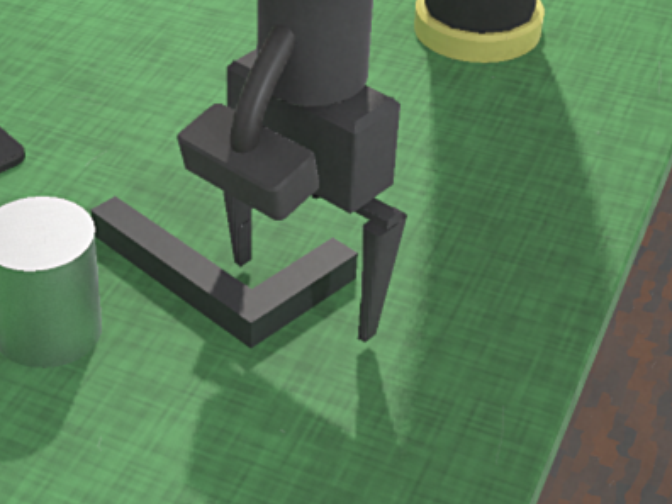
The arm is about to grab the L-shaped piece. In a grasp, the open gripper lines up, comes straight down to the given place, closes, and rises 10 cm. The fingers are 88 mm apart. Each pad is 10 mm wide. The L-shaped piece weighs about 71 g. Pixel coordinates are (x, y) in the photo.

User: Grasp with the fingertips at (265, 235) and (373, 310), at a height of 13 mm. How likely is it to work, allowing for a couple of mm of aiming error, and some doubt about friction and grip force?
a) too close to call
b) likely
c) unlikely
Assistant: b
